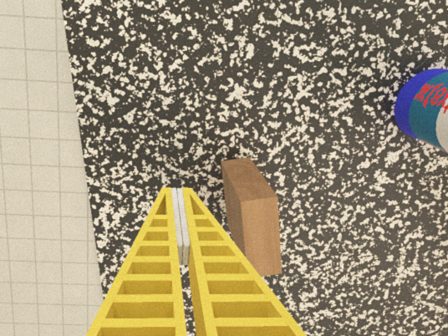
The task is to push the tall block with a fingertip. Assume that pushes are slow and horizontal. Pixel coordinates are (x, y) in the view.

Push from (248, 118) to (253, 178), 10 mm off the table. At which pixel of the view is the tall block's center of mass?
(248, 212)

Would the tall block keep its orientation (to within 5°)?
No
